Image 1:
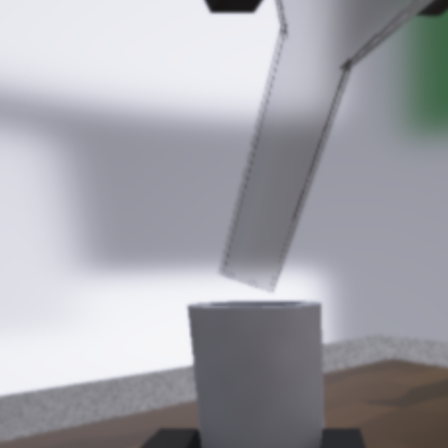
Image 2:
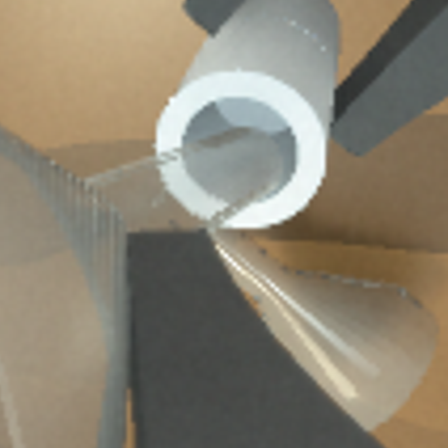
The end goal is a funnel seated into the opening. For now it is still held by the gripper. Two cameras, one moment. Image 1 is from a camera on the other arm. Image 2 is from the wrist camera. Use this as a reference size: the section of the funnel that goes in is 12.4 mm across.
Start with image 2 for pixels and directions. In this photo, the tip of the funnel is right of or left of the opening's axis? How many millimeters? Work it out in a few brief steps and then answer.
Tip at (248, 162), opening at (238, 152)
Gap along the axis ≈ 3.4 mm
Pushed straight in, it lands at (251, 152)
Its miss has a component of 12.5 px right
Scale that way ≈ 7.32 px/mm
Offset = 12.5 / 7.32 = 1.7 mm
So: Right, 1.7 mm
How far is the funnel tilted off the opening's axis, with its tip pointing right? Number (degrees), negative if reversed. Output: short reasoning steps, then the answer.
Tip at (248, 162)
50 mm back along its center line: (12, 278)
If it were straight, that would be at (178, 389)
The difference has a component of 193.4 px left
At about 11.24 px/mm, that's 193.4 / 11.24 = 17.2 mm
Its tail end leans asin(17.2 / 50) = 20° that way, so its tip points right
So: 20
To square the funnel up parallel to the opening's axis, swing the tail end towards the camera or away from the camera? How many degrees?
Away, 4 degrees
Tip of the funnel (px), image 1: (246, 284)
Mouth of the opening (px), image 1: (256, 303)
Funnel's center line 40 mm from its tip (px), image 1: (319, 40)
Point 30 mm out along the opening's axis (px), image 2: (202, 257)
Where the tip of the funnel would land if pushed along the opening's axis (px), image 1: (247, 303)
